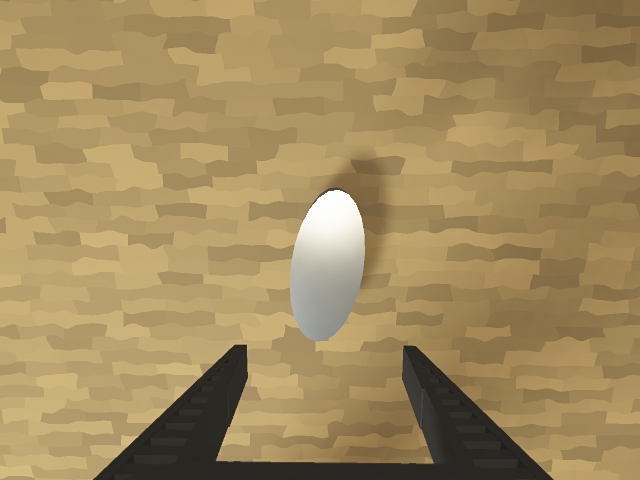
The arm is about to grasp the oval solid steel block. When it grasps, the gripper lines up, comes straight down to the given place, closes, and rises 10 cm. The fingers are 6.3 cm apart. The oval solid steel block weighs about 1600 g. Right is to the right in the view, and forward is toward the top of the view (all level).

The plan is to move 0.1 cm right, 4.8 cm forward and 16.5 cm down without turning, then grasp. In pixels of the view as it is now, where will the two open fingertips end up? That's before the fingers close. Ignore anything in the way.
(287, 205) and (366, 205)

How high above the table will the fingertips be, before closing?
0.9 cm

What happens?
It slips out of the fingers as they lift.
